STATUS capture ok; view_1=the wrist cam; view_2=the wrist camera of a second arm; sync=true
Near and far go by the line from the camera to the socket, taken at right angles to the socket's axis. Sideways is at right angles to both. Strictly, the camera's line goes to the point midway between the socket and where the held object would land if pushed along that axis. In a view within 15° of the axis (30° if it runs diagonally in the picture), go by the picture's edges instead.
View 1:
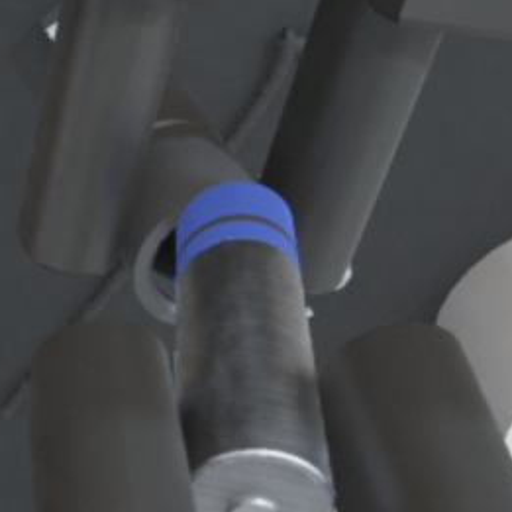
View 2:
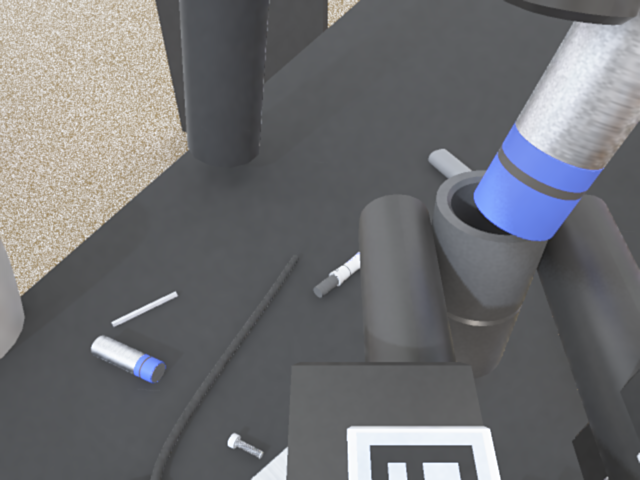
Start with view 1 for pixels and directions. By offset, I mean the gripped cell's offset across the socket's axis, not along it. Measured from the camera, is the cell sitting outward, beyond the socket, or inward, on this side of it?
Inward
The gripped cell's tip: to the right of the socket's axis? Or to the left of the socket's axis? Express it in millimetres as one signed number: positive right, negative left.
4.7
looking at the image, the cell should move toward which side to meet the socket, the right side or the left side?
the left side
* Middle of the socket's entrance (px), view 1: (209,263)
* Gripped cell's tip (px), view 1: (233,230)
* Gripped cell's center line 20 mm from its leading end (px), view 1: (239,321)
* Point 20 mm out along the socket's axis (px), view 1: (262,352)
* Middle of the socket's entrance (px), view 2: (494,203)
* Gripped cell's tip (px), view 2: (512,213)
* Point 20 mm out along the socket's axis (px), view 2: (523,102)
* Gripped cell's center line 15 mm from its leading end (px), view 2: (564,135)
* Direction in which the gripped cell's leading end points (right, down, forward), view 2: [-0.29, 0.74, 0.61]
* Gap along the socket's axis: 3.6 mm
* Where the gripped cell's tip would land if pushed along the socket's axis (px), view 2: (507,229)
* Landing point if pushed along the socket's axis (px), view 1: (224,216)
